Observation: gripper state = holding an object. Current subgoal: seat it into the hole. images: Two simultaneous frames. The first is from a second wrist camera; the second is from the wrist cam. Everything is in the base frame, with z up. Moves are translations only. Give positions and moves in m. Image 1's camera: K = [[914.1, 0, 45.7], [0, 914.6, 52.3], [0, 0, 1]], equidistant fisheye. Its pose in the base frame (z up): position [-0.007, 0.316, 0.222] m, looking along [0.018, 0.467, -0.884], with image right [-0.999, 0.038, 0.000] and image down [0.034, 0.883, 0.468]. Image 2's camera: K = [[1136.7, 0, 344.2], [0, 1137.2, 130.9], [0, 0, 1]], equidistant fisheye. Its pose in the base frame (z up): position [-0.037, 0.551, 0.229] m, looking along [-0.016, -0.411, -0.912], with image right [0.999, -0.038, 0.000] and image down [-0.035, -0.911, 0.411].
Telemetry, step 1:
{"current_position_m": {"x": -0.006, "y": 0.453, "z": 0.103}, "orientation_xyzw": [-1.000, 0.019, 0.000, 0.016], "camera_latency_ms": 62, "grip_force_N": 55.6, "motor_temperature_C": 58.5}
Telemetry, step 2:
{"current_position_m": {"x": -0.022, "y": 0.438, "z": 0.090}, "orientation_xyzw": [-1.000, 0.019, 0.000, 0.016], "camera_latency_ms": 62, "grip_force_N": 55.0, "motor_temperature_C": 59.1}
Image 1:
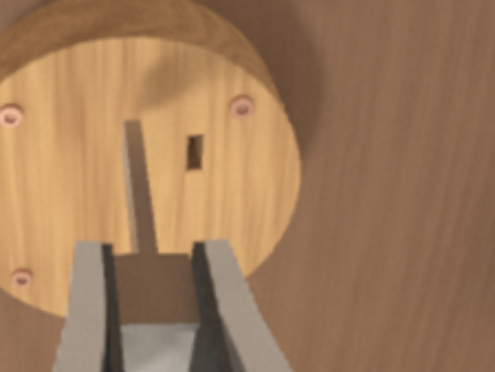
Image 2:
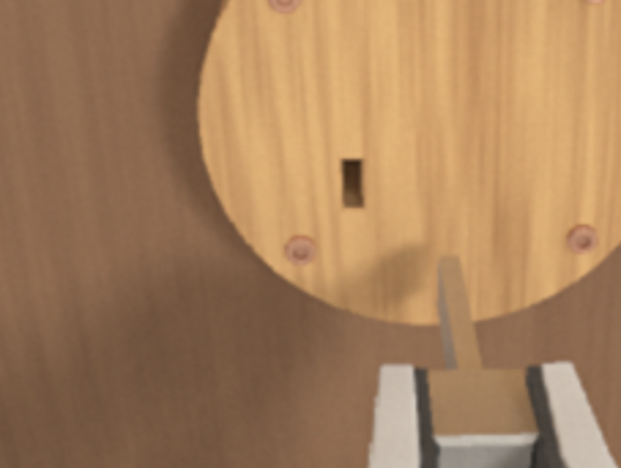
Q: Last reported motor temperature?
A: 59.1 C

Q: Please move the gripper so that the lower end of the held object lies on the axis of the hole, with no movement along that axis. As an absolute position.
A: {"x": -0.040, "y": 0.453, "z": 0.090}
